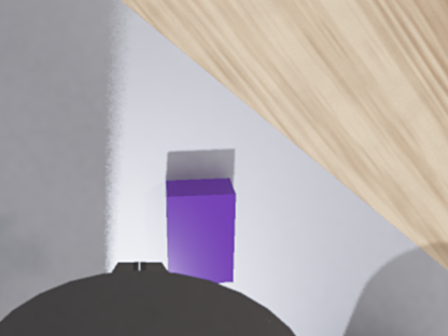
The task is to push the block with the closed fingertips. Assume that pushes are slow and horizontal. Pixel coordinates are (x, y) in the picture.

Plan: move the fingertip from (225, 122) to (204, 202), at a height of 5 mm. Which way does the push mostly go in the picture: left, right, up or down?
down

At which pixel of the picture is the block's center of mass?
(199, 231)

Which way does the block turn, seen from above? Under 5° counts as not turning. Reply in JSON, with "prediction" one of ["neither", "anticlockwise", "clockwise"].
{"prediction": "neither"}
